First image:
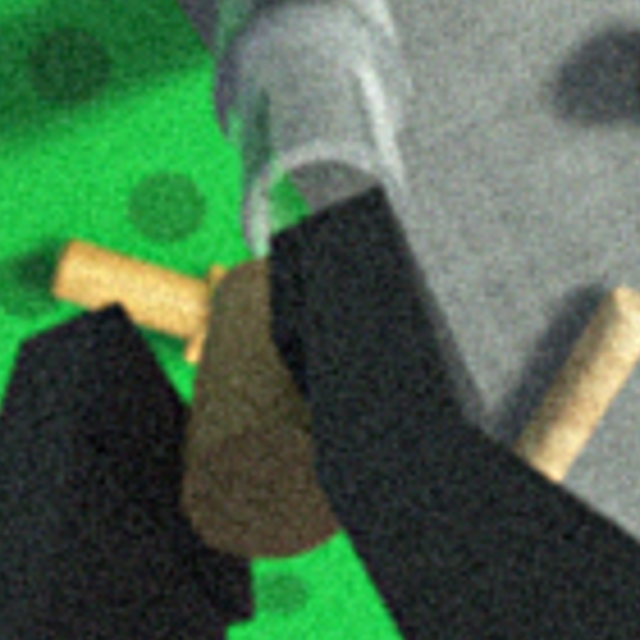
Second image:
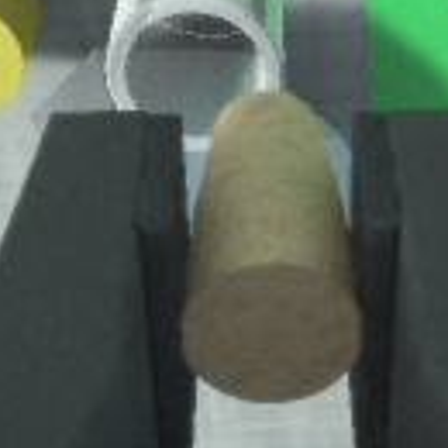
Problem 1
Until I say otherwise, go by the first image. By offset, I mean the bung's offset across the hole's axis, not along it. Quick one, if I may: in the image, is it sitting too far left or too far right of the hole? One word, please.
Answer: left
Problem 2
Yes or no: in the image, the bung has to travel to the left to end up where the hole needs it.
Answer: No
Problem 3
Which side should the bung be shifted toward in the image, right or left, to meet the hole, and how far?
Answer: Right, 6 mm
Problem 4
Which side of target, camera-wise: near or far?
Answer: Far.
